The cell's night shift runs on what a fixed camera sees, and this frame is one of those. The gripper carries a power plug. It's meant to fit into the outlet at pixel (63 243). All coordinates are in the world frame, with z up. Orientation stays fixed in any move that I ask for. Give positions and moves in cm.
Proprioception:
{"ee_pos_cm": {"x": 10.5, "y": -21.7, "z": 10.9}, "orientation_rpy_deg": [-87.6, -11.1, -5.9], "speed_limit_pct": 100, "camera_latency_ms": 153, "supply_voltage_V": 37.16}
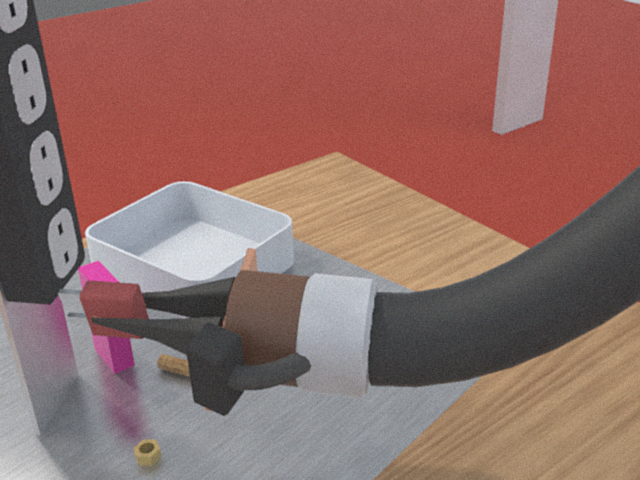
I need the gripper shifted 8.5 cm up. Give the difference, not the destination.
{"x": 0.0, "y": 0.0, "z": 8.5}
